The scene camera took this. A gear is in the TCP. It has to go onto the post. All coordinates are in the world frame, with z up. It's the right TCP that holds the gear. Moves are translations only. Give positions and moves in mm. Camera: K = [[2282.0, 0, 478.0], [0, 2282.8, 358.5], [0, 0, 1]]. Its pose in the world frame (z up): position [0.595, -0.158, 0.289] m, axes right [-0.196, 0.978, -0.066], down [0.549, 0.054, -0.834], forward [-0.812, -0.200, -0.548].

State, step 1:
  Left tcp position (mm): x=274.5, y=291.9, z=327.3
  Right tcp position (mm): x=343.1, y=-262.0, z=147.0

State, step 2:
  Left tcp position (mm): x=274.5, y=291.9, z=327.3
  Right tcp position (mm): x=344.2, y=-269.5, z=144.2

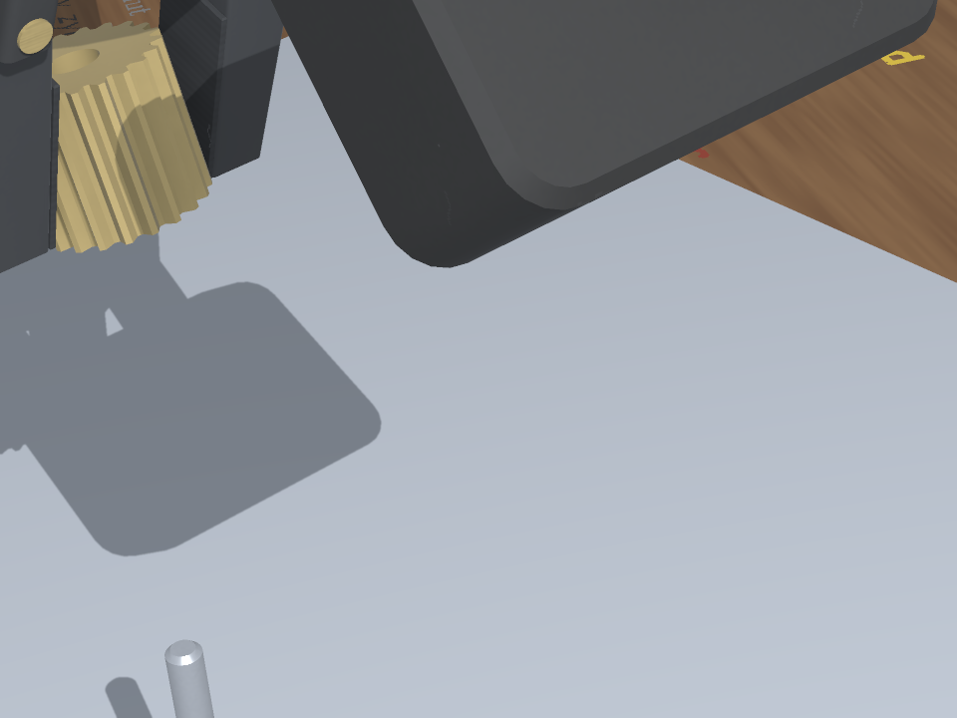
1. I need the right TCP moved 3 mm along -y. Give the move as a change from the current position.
x=0.0, y=-3.0, z=0.0
